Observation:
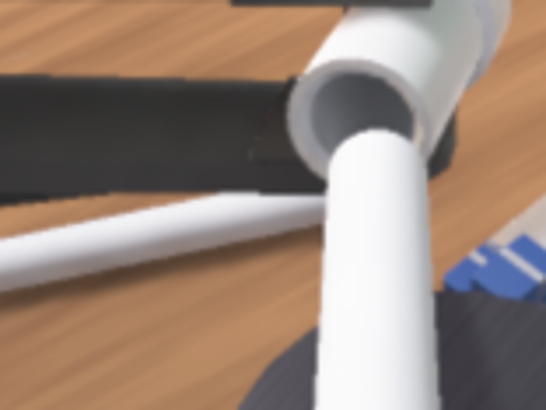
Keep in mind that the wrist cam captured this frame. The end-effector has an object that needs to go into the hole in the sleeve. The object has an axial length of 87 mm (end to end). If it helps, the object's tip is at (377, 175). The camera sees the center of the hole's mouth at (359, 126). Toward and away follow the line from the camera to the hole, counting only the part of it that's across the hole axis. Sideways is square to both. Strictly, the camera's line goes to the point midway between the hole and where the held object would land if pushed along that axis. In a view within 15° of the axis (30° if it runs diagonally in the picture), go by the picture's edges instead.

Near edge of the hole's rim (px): (383, 85)
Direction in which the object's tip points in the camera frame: [0.01, -0.55, 0.84]

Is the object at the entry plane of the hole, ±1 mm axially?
No
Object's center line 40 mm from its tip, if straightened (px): (262, 384)
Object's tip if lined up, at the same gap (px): (336, 165)
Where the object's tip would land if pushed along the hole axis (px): (399, 137)

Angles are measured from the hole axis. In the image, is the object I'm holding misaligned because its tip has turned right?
No

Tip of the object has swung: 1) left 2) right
1

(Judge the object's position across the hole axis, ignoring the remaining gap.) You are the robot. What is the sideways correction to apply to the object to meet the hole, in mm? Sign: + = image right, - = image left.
-5 mm

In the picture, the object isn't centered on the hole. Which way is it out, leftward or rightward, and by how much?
Rightward, 5 mm

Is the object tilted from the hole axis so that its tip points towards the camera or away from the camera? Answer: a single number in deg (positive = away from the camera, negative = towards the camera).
9

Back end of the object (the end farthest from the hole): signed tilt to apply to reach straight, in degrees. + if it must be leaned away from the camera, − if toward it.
9°
